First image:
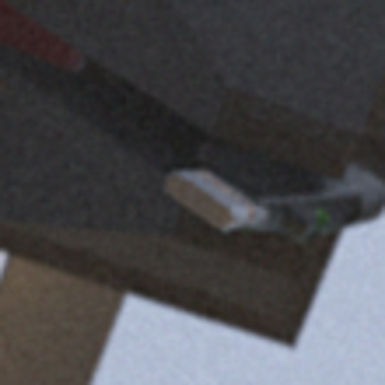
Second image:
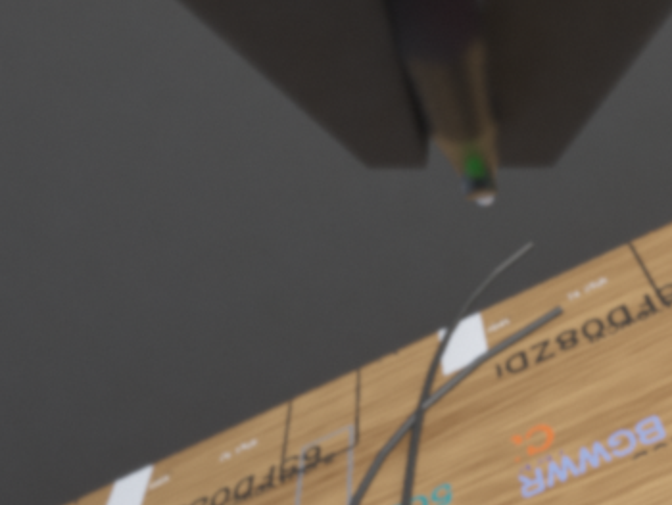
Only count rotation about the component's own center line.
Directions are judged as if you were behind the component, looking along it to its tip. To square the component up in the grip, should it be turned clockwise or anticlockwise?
clockwise

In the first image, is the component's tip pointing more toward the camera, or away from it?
toward

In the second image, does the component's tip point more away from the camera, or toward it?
away

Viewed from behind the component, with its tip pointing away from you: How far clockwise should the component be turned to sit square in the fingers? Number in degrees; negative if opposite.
10

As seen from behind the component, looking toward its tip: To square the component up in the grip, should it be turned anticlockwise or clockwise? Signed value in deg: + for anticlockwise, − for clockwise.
-10
